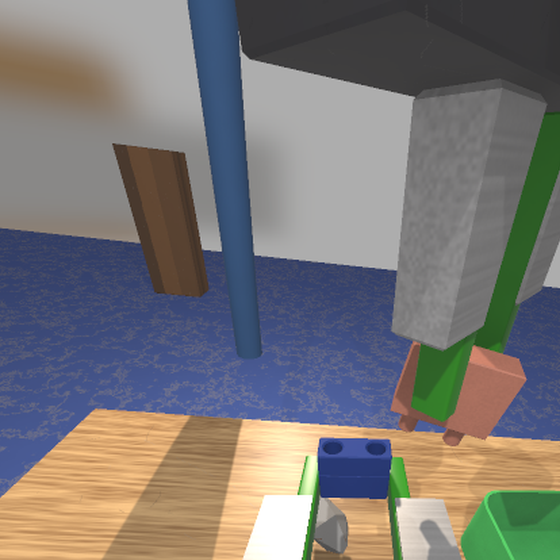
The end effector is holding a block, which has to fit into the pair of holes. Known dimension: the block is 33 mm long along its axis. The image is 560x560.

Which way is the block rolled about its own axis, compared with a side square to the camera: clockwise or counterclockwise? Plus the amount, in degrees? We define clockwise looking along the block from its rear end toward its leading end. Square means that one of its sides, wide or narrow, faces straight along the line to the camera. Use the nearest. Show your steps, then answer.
Across its leading end, its midline runs from [397, 424] to [458, 443]
Square to the camera, that would run from [399, 420] to [457, 448]
So it's rolled about 13° counterclockwise
So: Counterclockwise, 13°
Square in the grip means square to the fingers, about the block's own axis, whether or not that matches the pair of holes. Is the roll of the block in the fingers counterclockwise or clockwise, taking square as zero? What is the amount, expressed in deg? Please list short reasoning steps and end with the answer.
Across its leading end, its midline runs from [397, 424] to [458, 443]
Square in the fingers, that would run from [403, 417] to [454, 452]
So it's rolled about 29° counterclockwise
So: Counterclockwise, 29°
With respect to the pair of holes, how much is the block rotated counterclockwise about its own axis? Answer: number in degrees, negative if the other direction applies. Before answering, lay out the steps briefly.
Across its leading end, its midline runs from [397, 424] to [458, 443]
Matched to the pair of holes, that would run from [397, 429] to [457, 439]
So it's rolled about 12° clockwise
So: -12
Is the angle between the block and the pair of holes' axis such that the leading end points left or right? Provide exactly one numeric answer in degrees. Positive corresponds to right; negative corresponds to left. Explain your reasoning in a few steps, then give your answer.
Leading end at [427, 434]
10 mm back along its center line: [438, 412]
If it were straight, that would be at [432, 411]
The difference has a component of 6.0 px right
At about 3.05 px/mm, that's 6.0 / 3.05 = 2.0 mm
Its rear end leans asin(2.0 / 10) = 12° that way, so its leading end points left
So: -12
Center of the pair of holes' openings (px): [354, 447]
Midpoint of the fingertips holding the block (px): [454, 392]
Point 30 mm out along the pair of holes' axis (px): [356, 376]
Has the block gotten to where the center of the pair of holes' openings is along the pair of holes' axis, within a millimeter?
No
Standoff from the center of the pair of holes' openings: 7.4 mm
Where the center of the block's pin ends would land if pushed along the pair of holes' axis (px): [424, 449]
